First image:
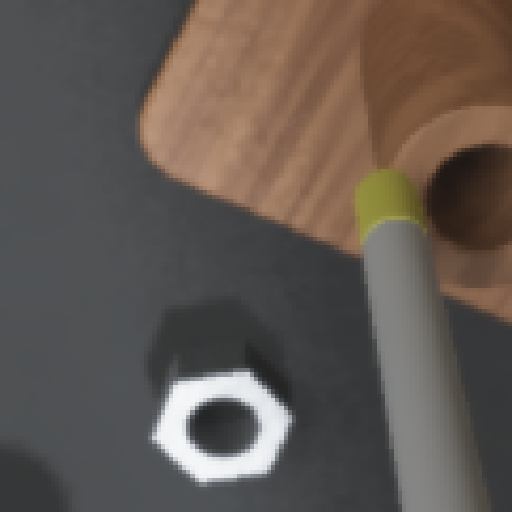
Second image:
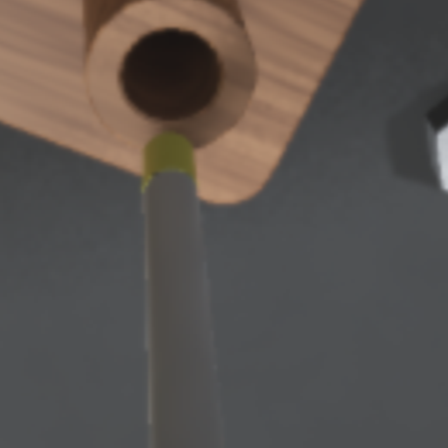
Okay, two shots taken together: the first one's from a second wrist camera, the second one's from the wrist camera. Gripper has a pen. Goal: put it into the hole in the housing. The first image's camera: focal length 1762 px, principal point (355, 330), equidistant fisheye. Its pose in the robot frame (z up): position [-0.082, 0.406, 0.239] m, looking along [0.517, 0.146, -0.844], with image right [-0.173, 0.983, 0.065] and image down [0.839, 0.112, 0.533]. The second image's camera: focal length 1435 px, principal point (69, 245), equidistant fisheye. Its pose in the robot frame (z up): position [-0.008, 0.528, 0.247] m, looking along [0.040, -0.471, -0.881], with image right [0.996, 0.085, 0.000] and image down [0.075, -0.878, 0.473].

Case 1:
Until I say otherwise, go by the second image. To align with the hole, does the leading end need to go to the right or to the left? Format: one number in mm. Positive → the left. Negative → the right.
-2.3

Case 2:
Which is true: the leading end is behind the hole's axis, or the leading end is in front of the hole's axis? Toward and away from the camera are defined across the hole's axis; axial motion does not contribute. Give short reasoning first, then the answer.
The second image: leading end at (168, 153), hole at (171, 76)
The first image: leading end at (385, 195), hole at (486, 200)
Let g be the gap along the axis, d the offset away from the second image's camera, and s the offset to the right in the second image
s ≈ -2.3 mm
In the second image it looks 11.5 mm out along the axis: 0.37 g + 0.93 d + 0.01 s = 11.5
In the first image it looks -3.8 mm out along the axis: 0.49 g - 0.16 d + 0.86 s = -3.8
Solving: g = 0.3 mm, d = 12.3 mm
So: behind

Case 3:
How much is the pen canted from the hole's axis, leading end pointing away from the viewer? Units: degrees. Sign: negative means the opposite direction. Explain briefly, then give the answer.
Leading end at (168, 153)
50 mm back along its center line: (179, 325)
If it were straight, that would be at (193, 325)
The difference has a component of 2.6 px toward the viewer
At about 7.02 px/mm, that's 2.6 / 7.02 = 0.4 mm
Its tail end leans asin(0.4 / 50) = 0° that way
So: 0

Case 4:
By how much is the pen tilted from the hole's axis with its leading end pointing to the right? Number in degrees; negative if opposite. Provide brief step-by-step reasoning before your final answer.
Leading end at (168, 153)
50 mm back along its center line: (179, 325)
If it were straight, that would be at (193, 325)
The difference has a component of 13.7 px to the left
At about 8.26 px/mm, that's 13.7 / 8.26 = 1.7 mm
Its tail end leans asin(1.7 / 50) = 2° that way, so its leading end points to the right
So: 2
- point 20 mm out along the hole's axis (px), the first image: (508, 282)
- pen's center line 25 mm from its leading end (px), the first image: (404, 294)
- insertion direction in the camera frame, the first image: [-0.06, -0.53, 0.84]
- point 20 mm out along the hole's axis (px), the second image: (180, 130)
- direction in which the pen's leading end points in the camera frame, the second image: [0.03, -0.47, 0.88]
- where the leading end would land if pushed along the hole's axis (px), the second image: (168, 153)
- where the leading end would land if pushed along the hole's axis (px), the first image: (385, 194)

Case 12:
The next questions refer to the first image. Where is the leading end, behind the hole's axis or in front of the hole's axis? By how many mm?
3.9 mm in front

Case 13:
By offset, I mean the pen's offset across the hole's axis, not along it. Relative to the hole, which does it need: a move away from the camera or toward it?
away
